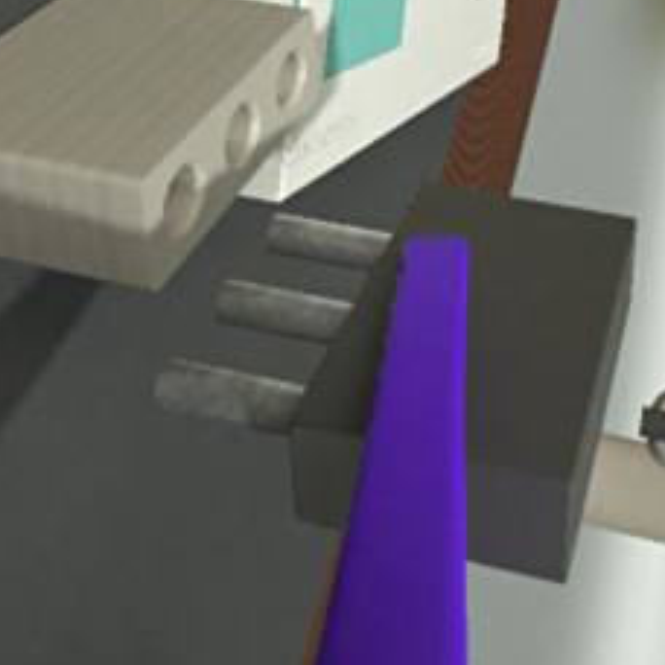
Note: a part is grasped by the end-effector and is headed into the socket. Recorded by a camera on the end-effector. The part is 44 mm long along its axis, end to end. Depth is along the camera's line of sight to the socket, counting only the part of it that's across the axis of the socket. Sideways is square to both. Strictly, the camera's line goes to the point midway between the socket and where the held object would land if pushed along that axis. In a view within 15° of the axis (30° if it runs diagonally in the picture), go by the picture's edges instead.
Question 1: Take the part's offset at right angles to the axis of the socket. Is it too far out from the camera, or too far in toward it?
Too far out from the camera, 7 mm.
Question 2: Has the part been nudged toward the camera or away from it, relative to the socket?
Away from it
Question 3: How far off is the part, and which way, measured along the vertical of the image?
18 mm toward the bottom
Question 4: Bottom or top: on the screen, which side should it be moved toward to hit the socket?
top
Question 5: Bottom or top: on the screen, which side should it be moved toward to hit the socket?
top
